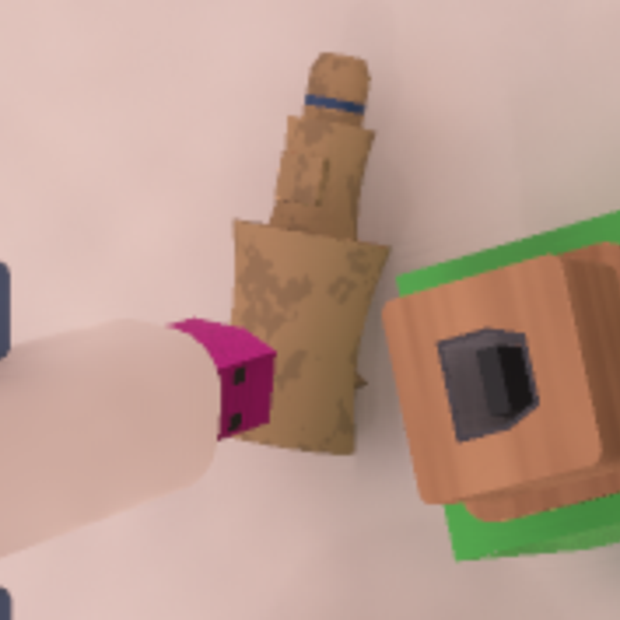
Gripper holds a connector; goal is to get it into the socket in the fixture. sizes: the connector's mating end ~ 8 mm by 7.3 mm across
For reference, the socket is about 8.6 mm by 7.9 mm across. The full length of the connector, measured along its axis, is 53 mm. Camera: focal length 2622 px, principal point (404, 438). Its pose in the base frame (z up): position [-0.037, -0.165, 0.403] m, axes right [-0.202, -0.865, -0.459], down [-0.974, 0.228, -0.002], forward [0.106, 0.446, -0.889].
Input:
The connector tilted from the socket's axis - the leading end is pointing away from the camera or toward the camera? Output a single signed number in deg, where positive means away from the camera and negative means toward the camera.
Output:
1
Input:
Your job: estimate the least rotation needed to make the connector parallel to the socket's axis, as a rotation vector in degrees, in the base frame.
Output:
[1, 10, 0]
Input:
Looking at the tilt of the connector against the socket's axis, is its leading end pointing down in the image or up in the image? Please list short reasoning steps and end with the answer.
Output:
Leading end at (232, 377)
20 mm back along its center line: (89, 422)
If it were straight, that would be at (82, 370)
The difference has a component of 51.6 px down in the image
At about 14.46 px/mm, that's 51.6 / 14.46 = 3.6 mm
Its back end leans asin(3.6 / 20) = 10° that way, so its leading end points up in the image
Answer: Up
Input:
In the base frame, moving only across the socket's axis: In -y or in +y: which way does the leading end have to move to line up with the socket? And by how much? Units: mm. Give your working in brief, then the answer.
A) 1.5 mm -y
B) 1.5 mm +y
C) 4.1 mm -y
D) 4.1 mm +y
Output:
Move down in the image ≈ -0.7 mm, along [-0.96, 0.28, 0.00]
Move away from the camera ≈ 1.8 mm, along [0.28, 0.96, 0.00]
y: -0.7 × 0.28 + 1.8 × 0.96 = 1.5 mm
Answer: B
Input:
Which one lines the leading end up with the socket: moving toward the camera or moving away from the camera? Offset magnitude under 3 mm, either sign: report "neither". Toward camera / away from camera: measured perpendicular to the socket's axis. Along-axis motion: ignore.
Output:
neither
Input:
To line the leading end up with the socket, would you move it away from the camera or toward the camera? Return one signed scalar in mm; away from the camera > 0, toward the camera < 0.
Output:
1.8
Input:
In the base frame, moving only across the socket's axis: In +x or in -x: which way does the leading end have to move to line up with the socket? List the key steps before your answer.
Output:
Move down in the image ≈ -0.7 mm, along [-0.96, 0.28, 0.00]
Move away from the camera ≈ 1.8 mm, along [0.28, 0.96, 0.00]
x: -0.7 × -0.96 + 1.8 × 0.28 = 1.2 mm
Answer: +x
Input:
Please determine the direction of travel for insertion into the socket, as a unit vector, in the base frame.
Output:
[0.00, 0.00, -1.00]
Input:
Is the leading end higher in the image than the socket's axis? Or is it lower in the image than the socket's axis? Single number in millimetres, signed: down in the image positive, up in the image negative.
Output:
0.7
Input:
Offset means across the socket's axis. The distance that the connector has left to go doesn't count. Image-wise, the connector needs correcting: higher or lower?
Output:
Higher
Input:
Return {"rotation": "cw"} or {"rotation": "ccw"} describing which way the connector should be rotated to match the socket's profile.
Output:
{"rotation": "ccw"}
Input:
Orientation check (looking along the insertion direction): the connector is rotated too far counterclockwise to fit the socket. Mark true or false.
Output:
False
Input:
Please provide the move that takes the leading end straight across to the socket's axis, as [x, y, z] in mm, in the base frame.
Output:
[1.1, 1.5, 0.0]
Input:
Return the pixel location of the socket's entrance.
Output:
(489, 381)
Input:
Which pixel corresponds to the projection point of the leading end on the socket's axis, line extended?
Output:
(213, 367)
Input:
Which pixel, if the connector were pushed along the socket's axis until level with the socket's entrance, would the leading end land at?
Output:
(506, 389)
